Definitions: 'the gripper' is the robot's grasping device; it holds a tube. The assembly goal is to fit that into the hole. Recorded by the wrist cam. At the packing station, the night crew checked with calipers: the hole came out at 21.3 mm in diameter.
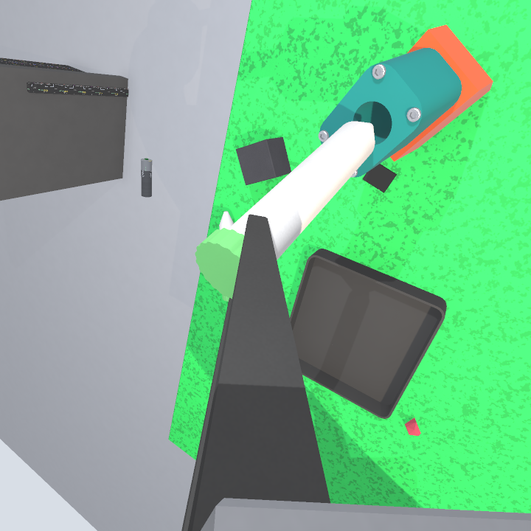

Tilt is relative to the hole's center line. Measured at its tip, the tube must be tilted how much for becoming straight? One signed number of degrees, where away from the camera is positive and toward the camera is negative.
-3°
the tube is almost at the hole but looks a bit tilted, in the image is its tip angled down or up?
its tip is angled up.
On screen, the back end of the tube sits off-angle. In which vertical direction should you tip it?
Up
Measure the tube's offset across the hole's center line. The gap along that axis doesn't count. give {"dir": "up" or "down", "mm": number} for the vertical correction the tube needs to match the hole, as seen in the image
{"dir": "up", "mm": 1.0}
